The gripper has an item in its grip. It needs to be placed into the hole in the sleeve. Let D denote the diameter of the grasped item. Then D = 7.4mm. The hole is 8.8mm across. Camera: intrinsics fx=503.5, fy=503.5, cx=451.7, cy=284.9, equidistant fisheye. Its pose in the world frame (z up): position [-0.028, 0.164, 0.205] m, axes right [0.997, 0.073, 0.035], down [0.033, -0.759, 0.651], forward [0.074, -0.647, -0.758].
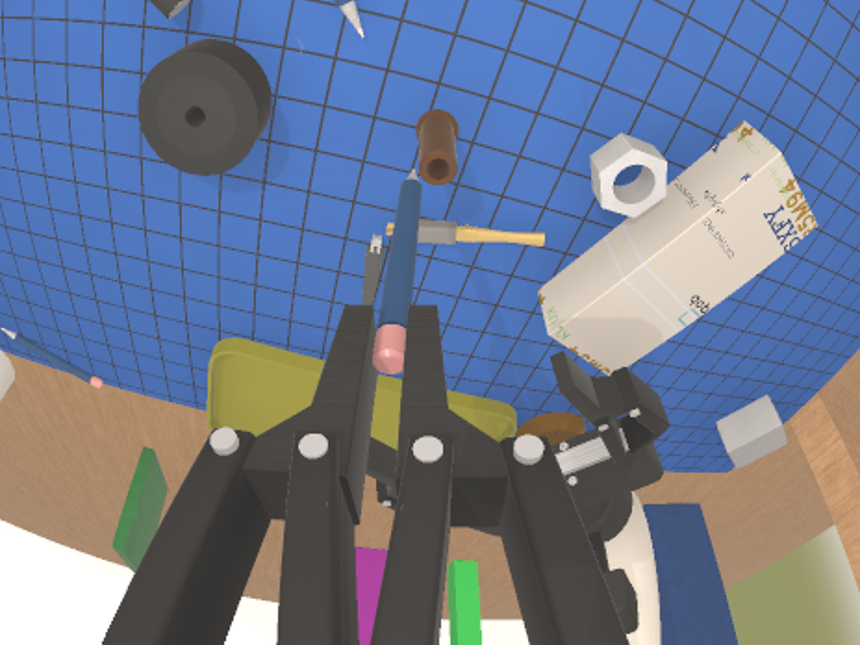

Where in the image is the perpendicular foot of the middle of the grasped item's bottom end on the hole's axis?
(438, 171)
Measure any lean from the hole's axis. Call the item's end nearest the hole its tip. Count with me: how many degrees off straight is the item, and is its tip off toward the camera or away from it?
4 degrees, away from the camera.
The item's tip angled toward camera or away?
away
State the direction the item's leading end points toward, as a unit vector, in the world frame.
[0.03, -0.07, -1.00]
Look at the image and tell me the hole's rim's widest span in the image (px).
24 px
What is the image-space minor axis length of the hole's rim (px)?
21 px
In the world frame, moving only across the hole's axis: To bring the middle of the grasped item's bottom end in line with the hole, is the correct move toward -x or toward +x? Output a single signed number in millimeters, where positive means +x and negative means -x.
9
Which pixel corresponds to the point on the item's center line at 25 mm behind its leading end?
(409, 200)
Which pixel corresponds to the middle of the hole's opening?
(438, 169)
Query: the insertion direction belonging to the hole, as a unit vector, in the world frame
[0.00, 0.00, -1.00]
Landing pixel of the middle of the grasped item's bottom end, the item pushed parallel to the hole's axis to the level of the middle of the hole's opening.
(414, 167)
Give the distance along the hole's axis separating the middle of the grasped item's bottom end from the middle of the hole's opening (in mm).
2 mm
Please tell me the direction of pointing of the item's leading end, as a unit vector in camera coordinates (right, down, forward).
[-0.01, -0.60, 0.80]
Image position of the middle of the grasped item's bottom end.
(413, 170)
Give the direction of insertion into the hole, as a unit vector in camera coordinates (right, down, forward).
[-0.03, -0.65, 0.76]
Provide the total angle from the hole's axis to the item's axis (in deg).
4°
